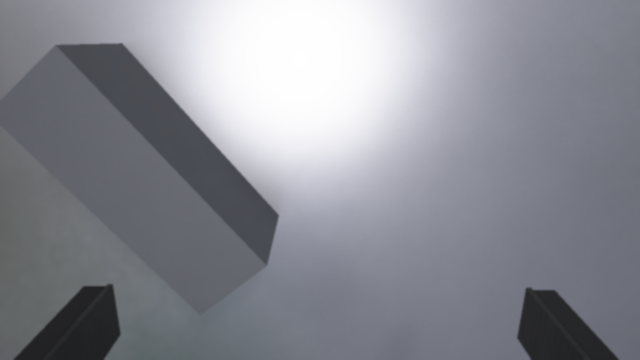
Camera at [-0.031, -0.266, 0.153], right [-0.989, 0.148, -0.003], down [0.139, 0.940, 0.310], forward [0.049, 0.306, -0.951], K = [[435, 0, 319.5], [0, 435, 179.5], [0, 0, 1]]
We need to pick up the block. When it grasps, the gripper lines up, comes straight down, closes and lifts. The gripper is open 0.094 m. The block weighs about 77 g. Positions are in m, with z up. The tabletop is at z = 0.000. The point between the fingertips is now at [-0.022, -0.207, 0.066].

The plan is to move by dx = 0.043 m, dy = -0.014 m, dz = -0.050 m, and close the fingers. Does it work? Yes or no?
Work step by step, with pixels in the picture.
Open fingertips: [46, 201] and [325, 203]
Their height above the table: 0.017 m
Way in: clear.
The fingers overlap it by 0.022 m from their tips.
Width at the pads: 0.044 m
Once gripped, the pads press on it about 5° from head-on.
Weight: about 77 g
Center of mass: [159, 173], 0.014 m horizontally from the middle of where it's gripped
The pads can hold that.
Answer: Yes
